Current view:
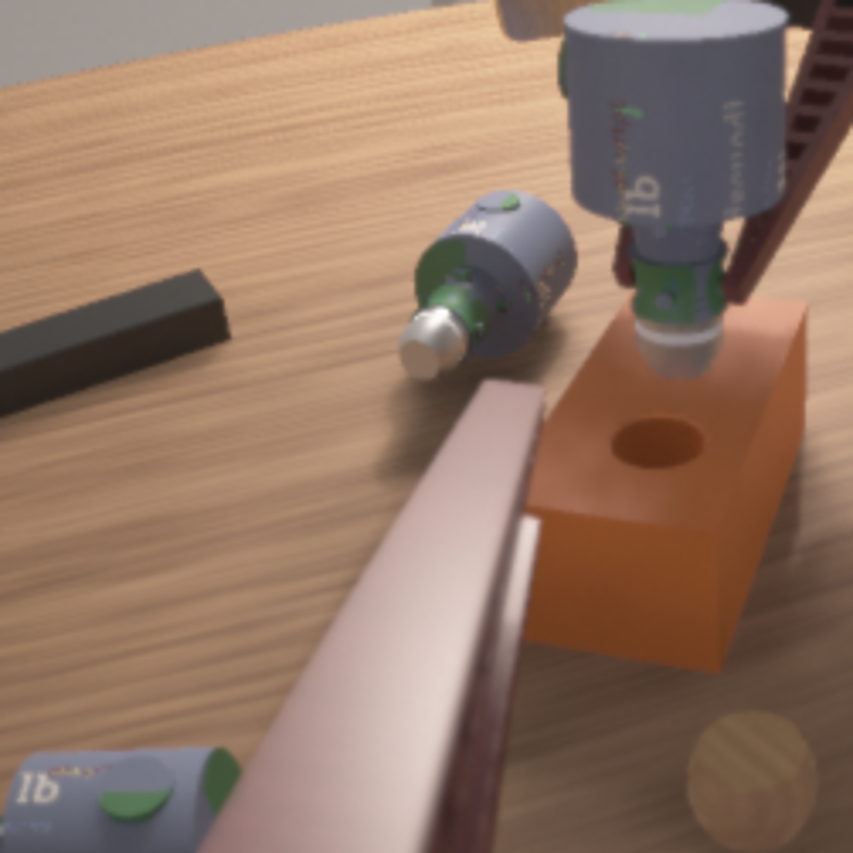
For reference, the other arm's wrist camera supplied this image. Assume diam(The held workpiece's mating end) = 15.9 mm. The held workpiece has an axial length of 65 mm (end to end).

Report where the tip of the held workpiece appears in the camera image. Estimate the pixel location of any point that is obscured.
[681, 365]
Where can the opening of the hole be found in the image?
[657, 440]
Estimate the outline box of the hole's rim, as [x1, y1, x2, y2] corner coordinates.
[611, 415, 704, 467]
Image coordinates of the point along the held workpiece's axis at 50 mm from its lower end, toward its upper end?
[676, 101]
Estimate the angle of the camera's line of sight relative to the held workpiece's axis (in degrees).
63°
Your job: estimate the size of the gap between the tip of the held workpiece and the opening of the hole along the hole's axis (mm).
17.6 mm
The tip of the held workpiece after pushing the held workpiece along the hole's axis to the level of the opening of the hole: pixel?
[684, 444]
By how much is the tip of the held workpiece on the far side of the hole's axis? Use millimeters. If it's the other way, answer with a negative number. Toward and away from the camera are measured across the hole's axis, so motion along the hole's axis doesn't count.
-2.0
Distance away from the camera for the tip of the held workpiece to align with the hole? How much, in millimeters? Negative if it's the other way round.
2.0
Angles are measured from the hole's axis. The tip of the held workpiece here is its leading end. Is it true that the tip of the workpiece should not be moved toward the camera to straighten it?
Yes
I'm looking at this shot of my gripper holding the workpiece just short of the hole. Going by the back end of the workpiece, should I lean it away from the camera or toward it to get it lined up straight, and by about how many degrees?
Toward the camera, 3°
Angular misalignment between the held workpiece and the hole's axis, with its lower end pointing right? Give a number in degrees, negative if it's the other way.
-1
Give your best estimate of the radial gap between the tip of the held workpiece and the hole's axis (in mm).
5.4 mm
